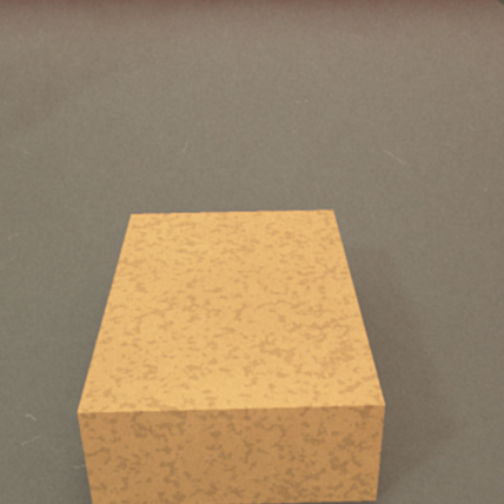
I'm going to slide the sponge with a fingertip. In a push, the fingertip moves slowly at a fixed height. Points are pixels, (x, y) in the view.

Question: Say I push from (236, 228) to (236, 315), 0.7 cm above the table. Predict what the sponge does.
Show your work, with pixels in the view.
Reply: In the view, it goes mostly down.
The center of mass is at (233, 333). Projected to the push's height, it's at (234, 356).
The push's line passes through the center of mass.
Pushing down, through the center of mass, slides it with almost no turn.
Answer: It slides along with almost no turn.
